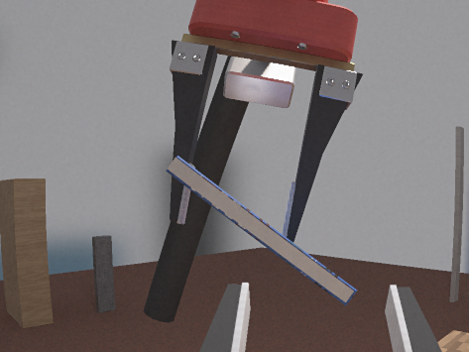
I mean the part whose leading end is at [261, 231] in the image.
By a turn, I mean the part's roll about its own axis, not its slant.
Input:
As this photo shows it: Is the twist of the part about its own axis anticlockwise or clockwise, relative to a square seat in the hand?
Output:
Clockwise
